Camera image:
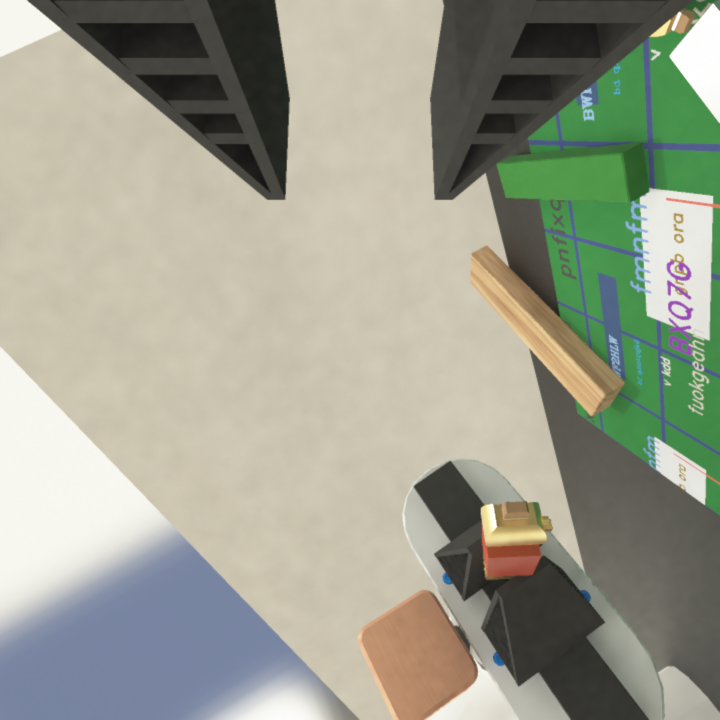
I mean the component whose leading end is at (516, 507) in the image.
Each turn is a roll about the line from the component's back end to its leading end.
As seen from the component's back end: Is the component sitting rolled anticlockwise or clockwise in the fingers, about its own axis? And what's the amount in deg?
Anticlockwise, 29.4 deg
